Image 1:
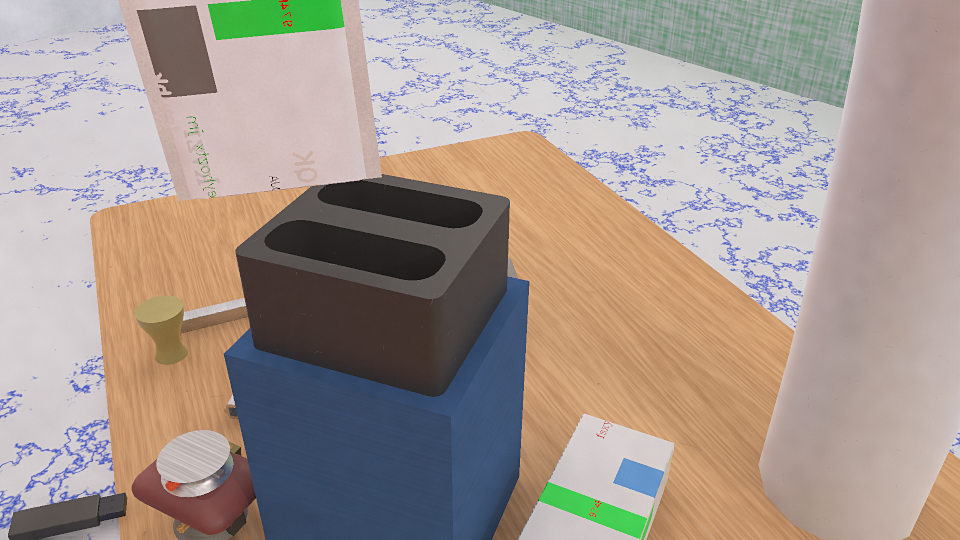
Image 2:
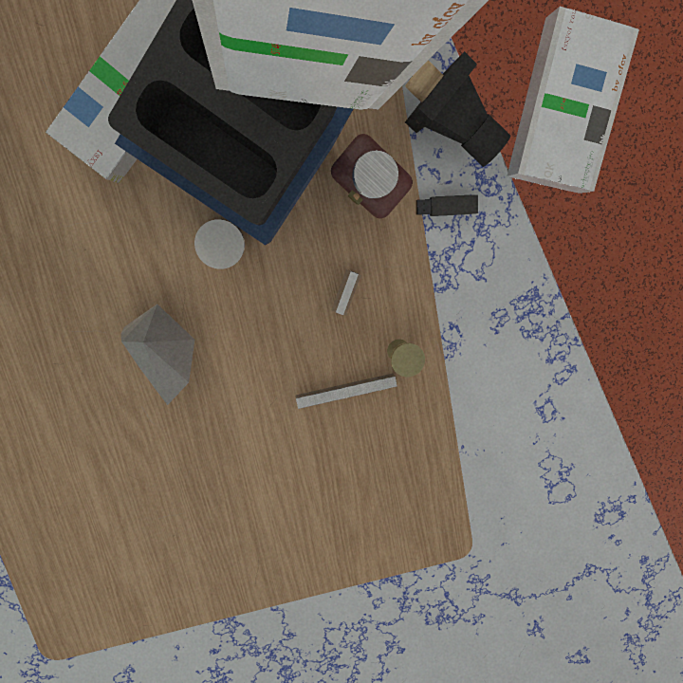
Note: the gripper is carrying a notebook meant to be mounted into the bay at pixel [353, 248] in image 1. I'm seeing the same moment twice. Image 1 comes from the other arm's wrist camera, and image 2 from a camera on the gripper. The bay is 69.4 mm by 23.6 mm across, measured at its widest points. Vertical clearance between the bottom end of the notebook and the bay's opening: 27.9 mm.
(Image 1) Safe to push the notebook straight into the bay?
No. Tilt the notebook's back end 3.2 deg to the right, pivoting on its lower end. Roll it 30.1 deg clockwise, as seen from its back end. Shift the notebook 21.9 mm to the right and 8.3 mm toward the viewer. Then guide it straight in.
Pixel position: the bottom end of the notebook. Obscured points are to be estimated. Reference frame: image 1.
(281, 175)
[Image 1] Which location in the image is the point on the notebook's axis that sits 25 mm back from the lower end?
(267, 107)
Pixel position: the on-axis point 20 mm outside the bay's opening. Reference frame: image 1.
(348, 199)
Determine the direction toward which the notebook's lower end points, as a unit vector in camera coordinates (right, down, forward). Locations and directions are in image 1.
[0.05, 0.83, 0.56]
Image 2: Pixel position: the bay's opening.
(252, 69)
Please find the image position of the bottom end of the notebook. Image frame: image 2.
(302, 72)
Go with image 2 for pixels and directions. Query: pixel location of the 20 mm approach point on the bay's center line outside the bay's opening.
(249, 54)
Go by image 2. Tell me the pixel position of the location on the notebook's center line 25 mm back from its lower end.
(308, 51)
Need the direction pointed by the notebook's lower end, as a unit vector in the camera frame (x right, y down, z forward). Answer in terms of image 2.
[-0.17, -0.21, 0.96]
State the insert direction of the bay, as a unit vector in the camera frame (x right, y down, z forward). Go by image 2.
[-0.11, -0.21, 0.97]
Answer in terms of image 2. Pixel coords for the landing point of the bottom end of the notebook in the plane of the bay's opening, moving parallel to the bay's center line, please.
(300, 91)
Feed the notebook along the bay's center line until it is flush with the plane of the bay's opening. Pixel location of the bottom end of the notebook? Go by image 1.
(291, 243)
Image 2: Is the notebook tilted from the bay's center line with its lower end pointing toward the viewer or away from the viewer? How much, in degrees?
0.4 deg away
